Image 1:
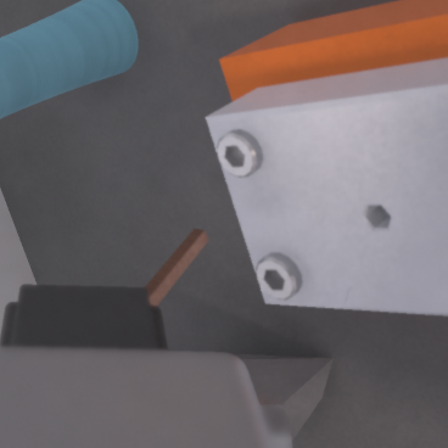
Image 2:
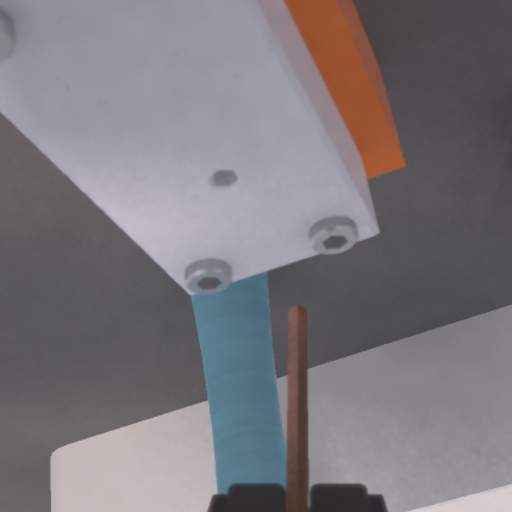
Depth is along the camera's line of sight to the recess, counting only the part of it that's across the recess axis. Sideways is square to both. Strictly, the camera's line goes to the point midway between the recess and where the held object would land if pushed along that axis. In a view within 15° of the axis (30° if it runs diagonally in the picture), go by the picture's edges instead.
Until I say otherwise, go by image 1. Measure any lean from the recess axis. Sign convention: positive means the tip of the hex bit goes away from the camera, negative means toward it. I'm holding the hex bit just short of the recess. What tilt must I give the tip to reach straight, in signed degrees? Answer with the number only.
-19

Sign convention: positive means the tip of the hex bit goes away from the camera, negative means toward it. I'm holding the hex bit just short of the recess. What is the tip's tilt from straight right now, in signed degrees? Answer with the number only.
19

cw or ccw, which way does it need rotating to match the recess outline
ccw

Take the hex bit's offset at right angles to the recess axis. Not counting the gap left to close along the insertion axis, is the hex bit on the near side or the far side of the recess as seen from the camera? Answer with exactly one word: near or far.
far

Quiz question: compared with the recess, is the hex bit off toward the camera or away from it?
Away from it

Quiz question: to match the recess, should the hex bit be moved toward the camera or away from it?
Toward it
